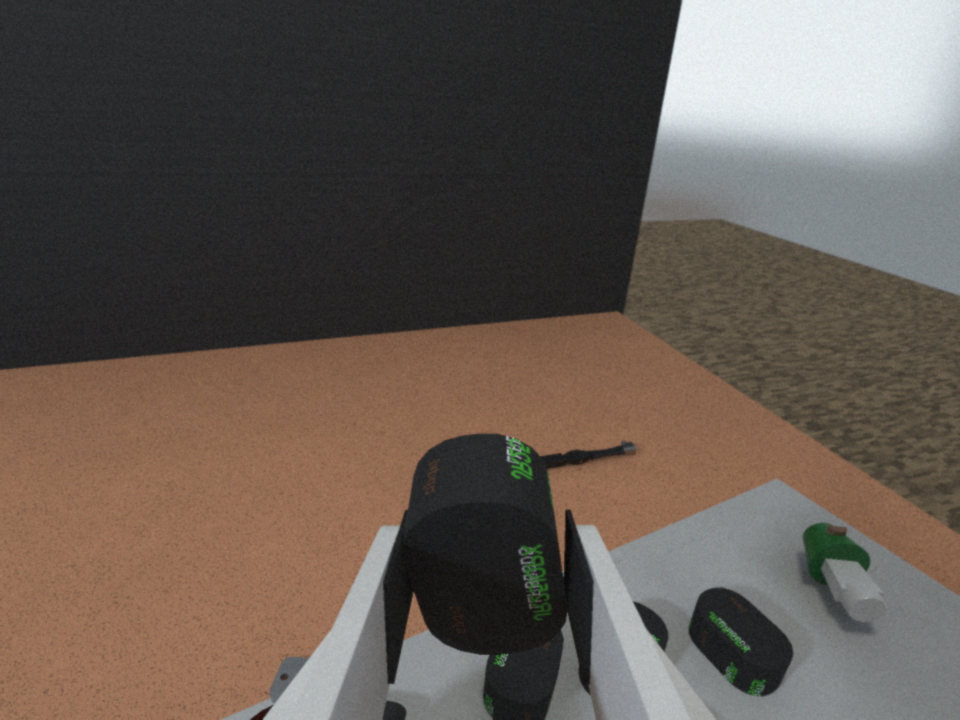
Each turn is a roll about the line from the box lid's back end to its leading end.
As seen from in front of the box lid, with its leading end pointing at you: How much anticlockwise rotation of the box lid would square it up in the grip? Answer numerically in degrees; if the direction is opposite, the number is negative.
9
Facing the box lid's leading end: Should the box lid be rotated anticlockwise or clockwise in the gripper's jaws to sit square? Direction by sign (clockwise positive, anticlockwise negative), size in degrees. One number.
-9
